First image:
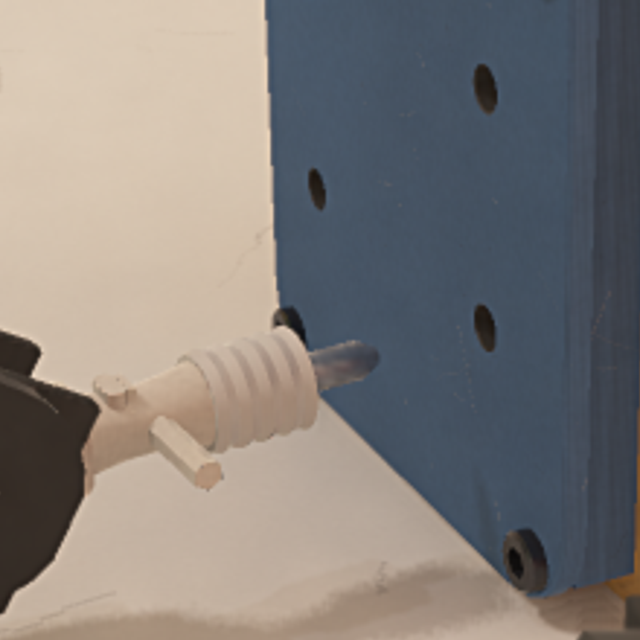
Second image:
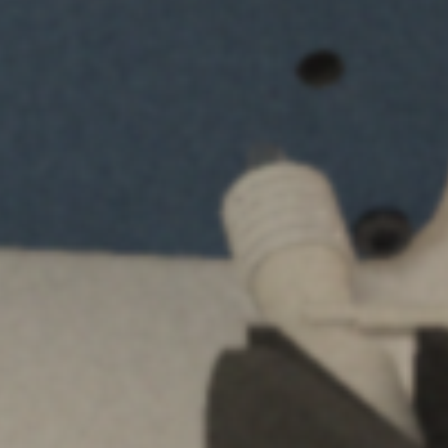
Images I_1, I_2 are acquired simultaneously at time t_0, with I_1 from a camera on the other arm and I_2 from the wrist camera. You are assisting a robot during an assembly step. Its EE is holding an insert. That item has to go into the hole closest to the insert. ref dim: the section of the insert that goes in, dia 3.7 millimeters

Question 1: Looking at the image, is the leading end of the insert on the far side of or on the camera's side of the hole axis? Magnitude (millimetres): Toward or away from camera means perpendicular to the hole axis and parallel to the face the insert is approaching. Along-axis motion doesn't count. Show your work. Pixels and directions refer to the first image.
The first image: tip at [374, 355], hole at [485, 327]
The second image: tip at [260, 148], hole at [320, 69]
Let g be the gap along the axis, d the offset away from the first image's camera, and s the offset downward in the first image
s ≈ 0.3 mm
In the first image it looks 10.5 mm out along the axis: 0.91 g + 0.42 d = 10.5
In the second image it looks -6.9 mm across the axis (right is positive): -0.99 d + 0.14 s = -6.9
Solving: g = 8.3 mm, d = 7.0 mm
=> 7.0 mm to the far side
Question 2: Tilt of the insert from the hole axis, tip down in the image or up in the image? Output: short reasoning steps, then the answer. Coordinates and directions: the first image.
Tip at [374, 355]
20 mm back along its center line: [180, 408]
If it were straight, that would be at [173, 400]
The difference has a component of 9.1 px down in the image
At about 11.14 px/mm, that's 9.1 / 11.14 = 0.8 mm
Its rear end leans asin(0.8 / 20) = 2° that way, so its tip points up in the image
=> up
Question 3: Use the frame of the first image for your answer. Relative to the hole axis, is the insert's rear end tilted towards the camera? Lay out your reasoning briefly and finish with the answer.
If it were straight, the insert would be seen about 68° from end-on
It's seen about 64° from end-on
Its rear end leans 68 - 64 = 4° towards the camera, so its tip points away from the camera
=> yes
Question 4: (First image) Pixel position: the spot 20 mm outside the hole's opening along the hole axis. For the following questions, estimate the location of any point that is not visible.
[283, 373]
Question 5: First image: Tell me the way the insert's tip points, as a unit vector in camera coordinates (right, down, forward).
[0.89, -0.24, 0.38]
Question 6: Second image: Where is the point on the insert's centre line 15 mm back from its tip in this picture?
[292, 254]
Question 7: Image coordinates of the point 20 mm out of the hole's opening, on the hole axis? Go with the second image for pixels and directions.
[352, 200]
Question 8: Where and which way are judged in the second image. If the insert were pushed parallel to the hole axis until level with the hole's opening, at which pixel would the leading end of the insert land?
[251, 97]
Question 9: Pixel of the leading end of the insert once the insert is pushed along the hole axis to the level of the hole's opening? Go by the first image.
[455, 337]
